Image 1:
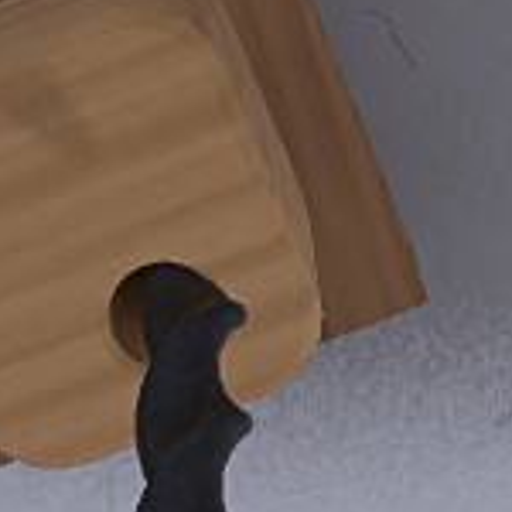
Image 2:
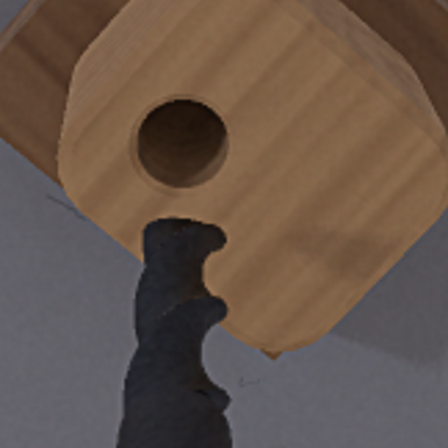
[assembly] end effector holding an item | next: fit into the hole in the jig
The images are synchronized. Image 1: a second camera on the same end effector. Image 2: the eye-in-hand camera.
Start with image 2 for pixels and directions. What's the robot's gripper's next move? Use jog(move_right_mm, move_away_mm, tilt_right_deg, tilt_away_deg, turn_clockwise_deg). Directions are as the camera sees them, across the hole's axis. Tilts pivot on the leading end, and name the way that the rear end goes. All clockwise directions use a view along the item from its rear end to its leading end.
jog(0.2, -8.0, 1, 2, 0)
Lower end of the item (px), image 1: (194, 297)
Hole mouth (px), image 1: (164, 318)
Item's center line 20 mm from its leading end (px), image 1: (194, 370)
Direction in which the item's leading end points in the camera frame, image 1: [-0.01, -0.34, 0.94]
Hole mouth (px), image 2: (182, 146)
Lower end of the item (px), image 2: (184, 236)
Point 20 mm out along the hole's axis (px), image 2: (184, 191)
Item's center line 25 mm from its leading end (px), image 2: (181, 299)
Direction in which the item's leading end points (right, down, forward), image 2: [0.03, -0.26, 0.96]
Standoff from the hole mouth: 14.2 mm
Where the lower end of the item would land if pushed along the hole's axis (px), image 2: (183, 202)
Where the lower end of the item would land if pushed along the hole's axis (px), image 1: (195, 256)
